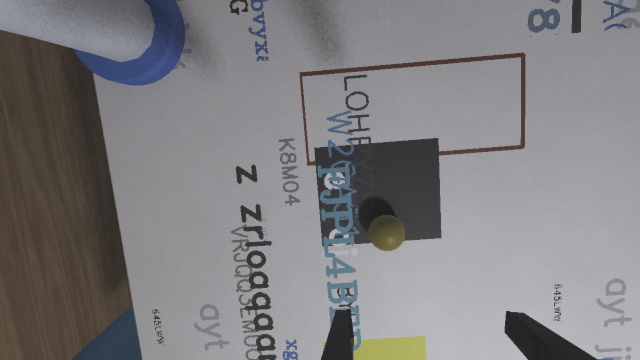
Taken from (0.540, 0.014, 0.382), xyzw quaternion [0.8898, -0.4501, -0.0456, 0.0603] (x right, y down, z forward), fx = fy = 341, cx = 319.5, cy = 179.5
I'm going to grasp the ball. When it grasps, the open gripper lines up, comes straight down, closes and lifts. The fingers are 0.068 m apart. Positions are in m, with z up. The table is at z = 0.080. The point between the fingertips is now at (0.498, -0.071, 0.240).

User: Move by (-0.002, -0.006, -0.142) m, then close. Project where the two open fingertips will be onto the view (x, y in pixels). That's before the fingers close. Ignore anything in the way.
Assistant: (344, 234) and (424, 234)

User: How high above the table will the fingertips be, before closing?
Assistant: 0.018 m

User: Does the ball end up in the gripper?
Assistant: Yes.
